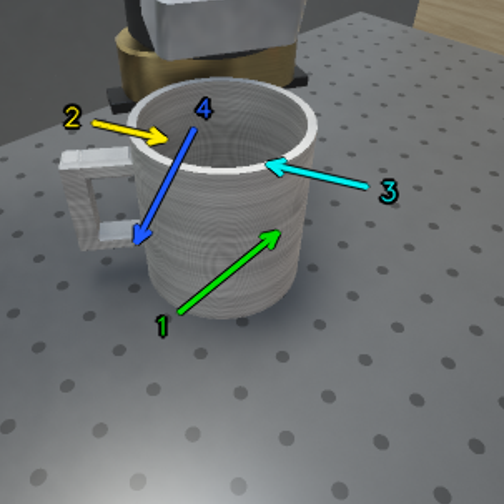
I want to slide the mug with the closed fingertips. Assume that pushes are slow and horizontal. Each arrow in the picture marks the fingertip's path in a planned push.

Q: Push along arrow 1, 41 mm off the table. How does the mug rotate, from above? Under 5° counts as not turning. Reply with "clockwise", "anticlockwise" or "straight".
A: anticlockwise
